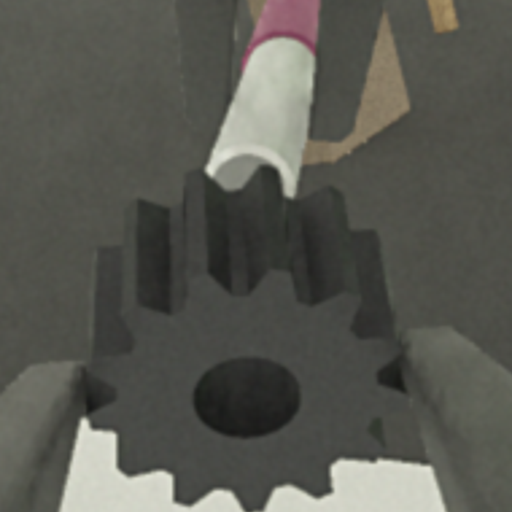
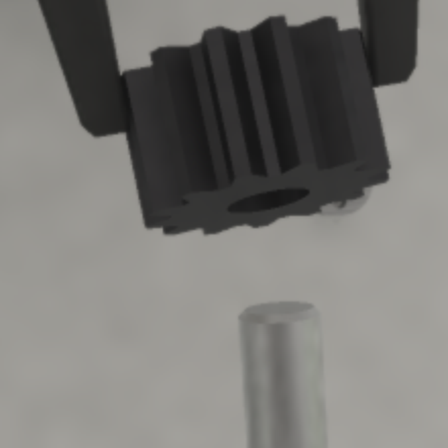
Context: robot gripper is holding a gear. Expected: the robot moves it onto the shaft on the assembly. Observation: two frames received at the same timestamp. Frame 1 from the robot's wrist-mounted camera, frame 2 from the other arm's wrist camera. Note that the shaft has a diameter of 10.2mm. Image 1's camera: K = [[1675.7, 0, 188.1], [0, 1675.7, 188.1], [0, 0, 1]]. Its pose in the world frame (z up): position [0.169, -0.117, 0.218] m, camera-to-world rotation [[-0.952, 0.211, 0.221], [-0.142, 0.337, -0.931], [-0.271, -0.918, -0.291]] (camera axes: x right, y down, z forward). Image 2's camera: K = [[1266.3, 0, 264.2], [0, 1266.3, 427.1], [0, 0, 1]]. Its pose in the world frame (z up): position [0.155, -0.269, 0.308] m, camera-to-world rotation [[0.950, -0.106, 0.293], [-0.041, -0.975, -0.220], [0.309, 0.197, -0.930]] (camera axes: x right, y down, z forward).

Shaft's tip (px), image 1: (247, 190)
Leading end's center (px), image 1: (239, 287)
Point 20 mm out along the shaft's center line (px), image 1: (230, 249)
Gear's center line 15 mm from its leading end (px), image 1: (246, 383)
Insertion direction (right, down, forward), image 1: [0.12, -0.29, 0.95]
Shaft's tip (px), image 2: (279, 307)
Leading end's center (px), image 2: (268, 200)
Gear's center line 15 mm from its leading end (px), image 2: (243, 83)
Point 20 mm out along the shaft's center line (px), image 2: (268, 138)
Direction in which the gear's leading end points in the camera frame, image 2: [0.20, 0.98, -0.04]
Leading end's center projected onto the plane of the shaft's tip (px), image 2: (274, 298)
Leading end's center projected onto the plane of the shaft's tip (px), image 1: (249, 249)
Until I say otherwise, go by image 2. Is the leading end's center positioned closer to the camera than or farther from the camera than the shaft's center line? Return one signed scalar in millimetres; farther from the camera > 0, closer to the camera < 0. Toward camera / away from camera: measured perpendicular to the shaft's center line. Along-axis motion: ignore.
6.8
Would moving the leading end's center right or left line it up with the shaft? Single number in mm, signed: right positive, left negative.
0.5
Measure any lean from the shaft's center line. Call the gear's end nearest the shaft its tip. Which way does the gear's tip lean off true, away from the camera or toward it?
Toward
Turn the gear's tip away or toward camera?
away
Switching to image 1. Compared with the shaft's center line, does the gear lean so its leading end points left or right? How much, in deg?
Left, 12 degrees
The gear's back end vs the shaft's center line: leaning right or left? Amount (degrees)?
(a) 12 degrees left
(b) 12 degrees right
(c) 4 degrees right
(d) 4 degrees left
b
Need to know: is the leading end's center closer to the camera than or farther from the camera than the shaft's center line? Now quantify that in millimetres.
Farther, 6.6 mm
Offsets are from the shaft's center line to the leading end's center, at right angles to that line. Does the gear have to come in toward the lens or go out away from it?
in
